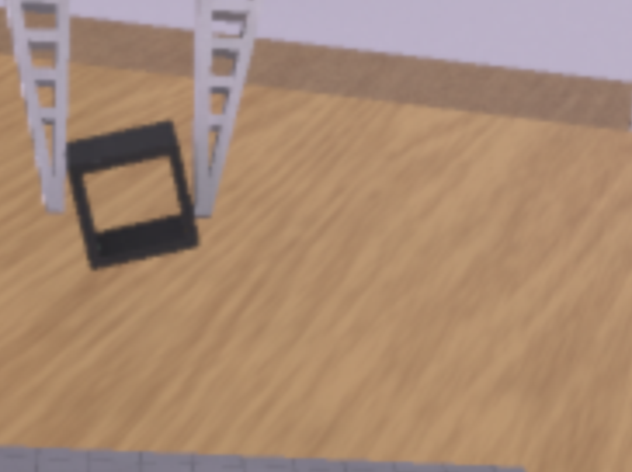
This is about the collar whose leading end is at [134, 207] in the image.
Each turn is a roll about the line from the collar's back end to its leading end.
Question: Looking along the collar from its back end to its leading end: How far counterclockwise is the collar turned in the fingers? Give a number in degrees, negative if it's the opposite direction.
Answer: -15
